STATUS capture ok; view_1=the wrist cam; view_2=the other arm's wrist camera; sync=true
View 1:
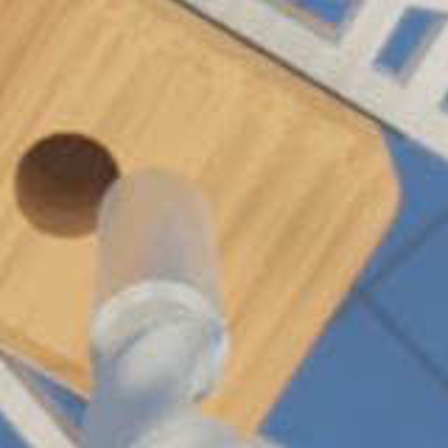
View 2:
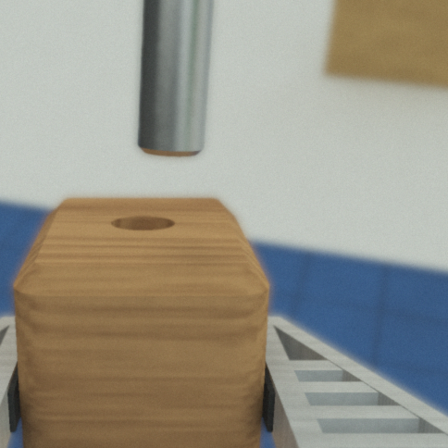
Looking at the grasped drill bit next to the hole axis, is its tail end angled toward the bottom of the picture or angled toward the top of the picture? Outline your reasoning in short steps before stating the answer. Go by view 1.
Leading end at (154, 220)
30 mm back along its center line: (157, 336)
If it were straight, that would be at (147, 356)
The difference has a component of 19.8 px toward the top of the picture
At about 17.61 px/mm, that's 19.8 / 17.61 = 1.1 mm
Its tail end leans asin(1.1 / 30) = 2° that way, so its leading end points toward the bottom of the picture
=> Up
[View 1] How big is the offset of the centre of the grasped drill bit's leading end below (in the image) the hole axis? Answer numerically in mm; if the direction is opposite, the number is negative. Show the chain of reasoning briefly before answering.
Leading end at (154, 220), hole at (67, 185)
Gap along the axis ≈ 9.0 mm
Pushed straight in, it lands at (156, 188)
Its miss has a component of 2.5 px toward the bottom of the picture
Scale that way ≈ 14.1 px/mm
Offset = 2.5 / 14.1 = 0.2 mm
=> +0.2
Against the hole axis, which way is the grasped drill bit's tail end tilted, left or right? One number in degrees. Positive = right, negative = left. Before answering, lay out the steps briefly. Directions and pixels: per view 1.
Leading end at (154, 220)
30 mm back along its center line: (157, 336)
If it were straight, that would be at (147, 356)
The difference has a component of 10.1 px right
At about 18.41 px/mm, that's 10.1 / 18.41 = 0.5 mm
Its tail end leans asin(0.5 / 30) = 1° that way, so its leading end points left
=> +1
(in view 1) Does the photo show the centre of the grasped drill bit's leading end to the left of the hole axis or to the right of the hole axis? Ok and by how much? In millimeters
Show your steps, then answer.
Leading end at (154, 220), hole at (67, 185)
Gap along the axis ≈ 9.0 mm
Pushed straight in, it lands at (156, 188)
Its miss has a component of 88.8 px right
Scale that way ≈ 14.39 px/mm
Offset = 88.8 / 14.39 = 6.2 mm
=> 6.2 mm right
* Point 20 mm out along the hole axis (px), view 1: (52, 261)
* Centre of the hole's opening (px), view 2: (143, 223)
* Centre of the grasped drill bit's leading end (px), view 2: (170, 153)
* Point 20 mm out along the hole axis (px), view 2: (143, 45)
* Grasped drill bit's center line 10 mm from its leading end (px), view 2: (175, 56)
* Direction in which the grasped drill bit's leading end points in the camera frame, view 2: [-0.04, 0.93, 0.36]
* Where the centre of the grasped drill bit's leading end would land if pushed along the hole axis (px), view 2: (169, 233)
